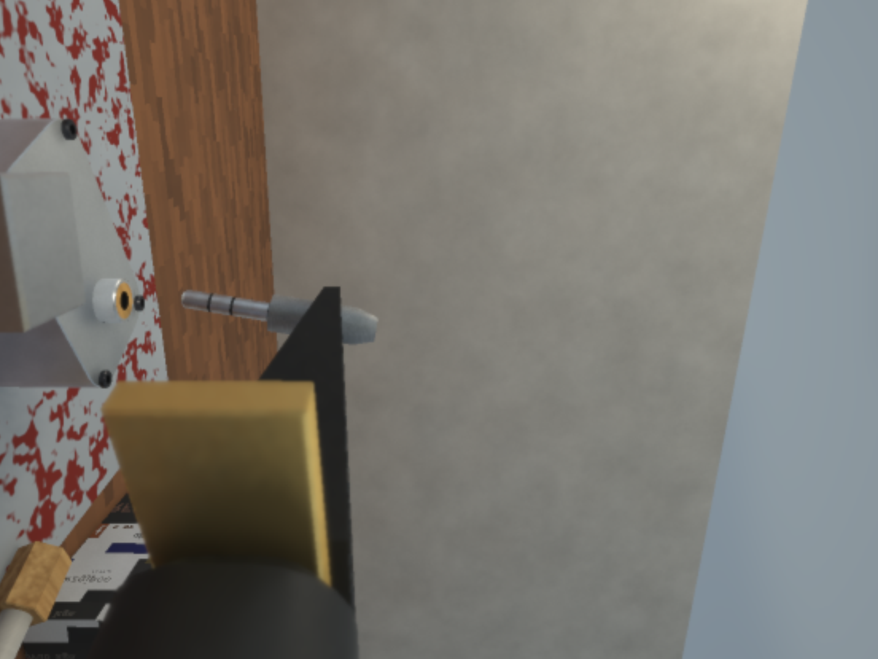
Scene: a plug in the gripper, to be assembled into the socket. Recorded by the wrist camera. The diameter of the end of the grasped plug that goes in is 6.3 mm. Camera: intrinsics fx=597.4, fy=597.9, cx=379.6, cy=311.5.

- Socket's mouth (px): [124, 300]
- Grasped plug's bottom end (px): [183, 298]
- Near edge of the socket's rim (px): [119, 300]
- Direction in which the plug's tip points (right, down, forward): [-0.99, -0.16, -0.01]
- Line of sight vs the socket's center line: 66 degrees

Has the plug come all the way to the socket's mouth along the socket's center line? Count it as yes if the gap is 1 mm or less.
No
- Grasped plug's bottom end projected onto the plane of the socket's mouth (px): [120, 298]

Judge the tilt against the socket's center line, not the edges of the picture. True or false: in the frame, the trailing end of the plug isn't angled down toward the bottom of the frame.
False

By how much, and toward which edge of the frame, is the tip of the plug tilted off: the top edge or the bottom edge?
9° toward the top edge

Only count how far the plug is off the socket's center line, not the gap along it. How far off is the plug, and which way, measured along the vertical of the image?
0.9 mm toward the top

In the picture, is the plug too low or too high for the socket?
It's too high in the picture.

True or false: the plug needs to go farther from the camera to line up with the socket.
True

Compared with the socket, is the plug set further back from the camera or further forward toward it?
Further forward
